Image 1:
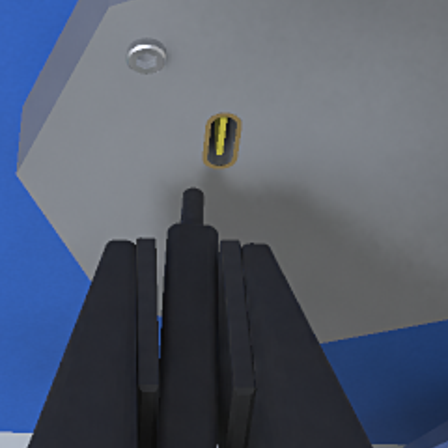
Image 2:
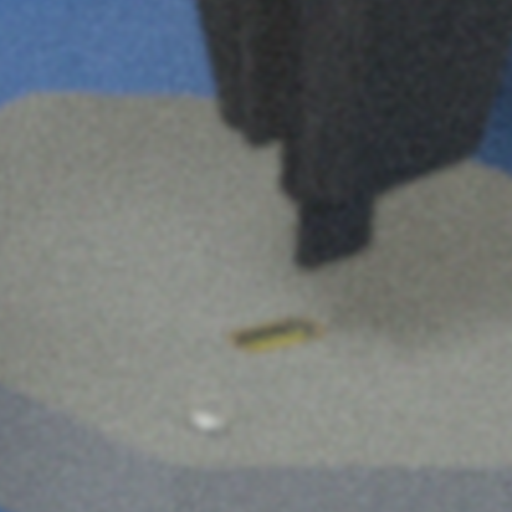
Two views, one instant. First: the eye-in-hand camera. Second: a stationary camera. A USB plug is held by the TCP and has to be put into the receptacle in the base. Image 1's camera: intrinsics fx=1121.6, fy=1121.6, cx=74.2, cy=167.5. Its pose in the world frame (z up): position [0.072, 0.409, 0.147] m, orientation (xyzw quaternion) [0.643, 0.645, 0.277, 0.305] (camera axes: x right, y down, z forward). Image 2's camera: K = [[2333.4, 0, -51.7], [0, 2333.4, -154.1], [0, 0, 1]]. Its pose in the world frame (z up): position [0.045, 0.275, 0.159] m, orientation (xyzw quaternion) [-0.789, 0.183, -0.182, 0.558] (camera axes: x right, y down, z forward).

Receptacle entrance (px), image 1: (221, 141)
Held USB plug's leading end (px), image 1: (191, 212)
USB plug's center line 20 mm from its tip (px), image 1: (187, 342)
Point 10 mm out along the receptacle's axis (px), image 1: (226, 204)
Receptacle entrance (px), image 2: (275, 334)
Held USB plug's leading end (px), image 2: (332, 256)
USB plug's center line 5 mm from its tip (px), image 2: (336, 209)
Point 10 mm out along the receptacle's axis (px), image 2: (289, 237)
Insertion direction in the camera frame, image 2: [-0.08, 0.95, 0.31]
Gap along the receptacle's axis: 9.8 mm
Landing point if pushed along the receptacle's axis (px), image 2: (317, 351)
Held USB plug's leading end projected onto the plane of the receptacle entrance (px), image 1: (189, 151)

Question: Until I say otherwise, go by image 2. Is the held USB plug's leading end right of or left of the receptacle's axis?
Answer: Right

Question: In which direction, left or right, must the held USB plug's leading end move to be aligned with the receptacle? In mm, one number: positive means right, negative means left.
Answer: -4.0

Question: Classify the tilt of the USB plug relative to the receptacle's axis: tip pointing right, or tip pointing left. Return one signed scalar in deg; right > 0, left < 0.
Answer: 3

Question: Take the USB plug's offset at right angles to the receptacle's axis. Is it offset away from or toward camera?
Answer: Toward

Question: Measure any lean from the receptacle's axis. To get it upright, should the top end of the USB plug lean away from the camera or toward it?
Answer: away

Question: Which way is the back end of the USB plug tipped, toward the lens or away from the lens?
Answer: Toward the lens
